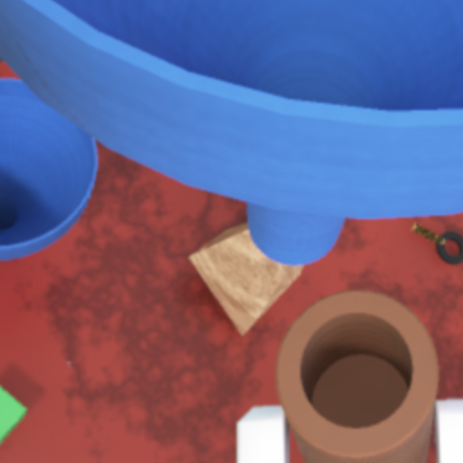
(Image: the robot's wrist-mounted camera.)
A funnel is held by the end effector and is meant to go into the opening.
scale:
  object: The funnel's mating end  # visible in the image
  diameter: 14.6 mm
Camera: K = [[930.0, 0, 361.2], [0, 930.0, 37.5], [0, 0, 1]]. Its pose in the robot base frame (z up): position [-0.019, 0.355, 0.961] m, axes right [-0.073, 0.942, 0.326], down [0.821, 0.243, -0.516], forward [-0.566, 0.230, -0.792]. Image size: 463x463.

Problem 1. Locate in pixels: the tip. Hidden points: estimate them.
[294, 220]

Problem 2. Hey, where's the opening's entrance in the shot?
[356, 368]

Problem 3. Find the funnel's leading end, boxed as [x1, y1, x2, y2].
[247, 179, 340, 265]

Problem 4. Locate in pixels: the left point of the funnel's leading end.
[248, 227]

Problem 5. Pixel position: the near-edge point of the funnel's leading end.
[301, 264]

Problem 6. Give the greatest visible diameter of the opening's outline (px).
116 px

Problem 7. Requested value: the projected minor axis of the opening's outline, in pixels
112 px

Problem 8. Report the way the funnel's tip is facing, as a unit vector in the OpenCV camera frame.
[-0.12, 0.57, 0.81]

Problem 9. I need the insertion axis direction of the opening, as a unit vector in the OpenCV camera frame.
[0.03, 0.57, 0.82]

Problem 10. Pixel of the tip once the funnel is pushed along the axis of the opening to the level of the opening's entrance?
[309, 286]

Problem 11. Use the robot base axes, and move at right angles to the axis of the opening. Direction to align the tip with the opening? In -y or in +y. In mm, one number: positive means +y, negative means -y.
7

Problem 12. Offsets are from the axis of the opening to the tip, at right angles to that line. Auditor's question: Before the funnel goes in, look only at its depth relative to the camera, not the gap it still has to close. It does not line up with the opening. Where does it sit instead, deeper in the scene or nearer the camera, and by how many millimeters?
Deeper in the scene, 13 mm

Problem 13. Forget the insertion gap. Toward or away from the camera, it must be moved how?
Toward the camera

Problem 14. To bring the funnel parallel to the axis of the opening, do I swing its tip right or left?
Right

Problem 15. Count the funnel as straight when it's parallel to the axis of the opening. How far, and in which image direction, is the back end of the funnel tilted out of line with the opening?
9° to the right

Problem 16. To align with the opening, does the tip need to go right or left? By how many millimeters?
Right, 5 mm

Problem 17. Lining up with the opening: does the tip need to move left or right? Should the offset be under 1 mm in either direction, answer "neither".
Right

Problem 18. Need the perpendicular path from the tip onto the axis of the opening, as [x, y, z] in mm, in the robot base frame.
[11.2, 7.3, 2.8]

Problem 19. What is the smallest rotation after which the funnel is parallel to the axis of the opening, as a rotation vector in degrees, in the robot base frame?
[9, 1, 0]

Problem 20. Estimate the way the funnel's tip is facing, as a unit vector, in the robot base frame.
[0.02, 0.21, -0.98]
